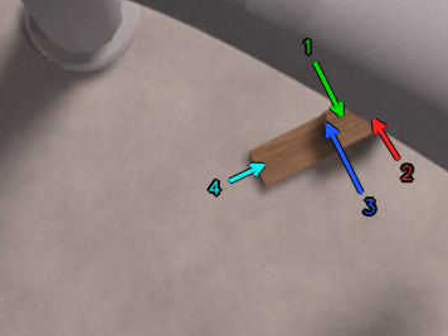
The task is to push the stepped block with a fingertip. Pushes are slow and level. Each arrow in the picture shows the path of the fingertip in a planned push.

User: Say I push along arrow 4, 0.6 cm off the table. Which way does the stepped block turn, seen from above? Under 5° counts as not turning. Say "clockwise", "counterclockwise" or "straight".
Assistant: straight
